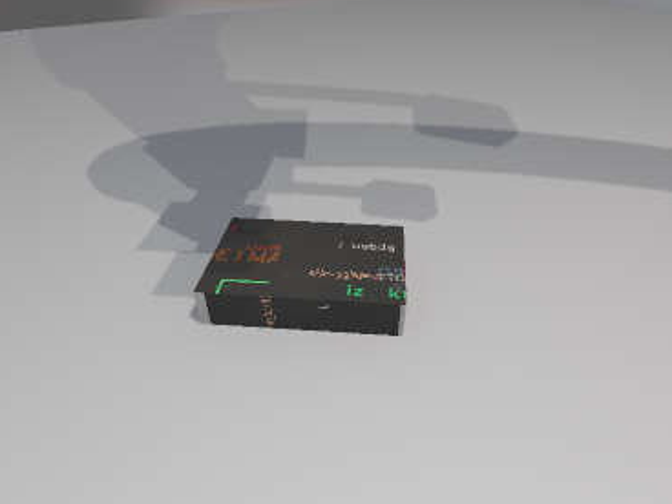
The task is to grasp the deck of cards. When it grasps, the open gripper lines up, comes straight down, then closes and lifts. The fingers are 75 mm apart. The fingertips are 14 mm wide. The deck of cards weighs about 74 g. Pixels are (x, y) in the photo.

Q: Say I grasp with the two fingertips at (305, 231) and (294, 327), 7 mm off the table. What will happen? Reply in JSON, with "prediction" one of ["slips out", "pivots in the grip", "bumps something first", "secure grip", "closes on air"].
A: {"prediction": "secure grip"}
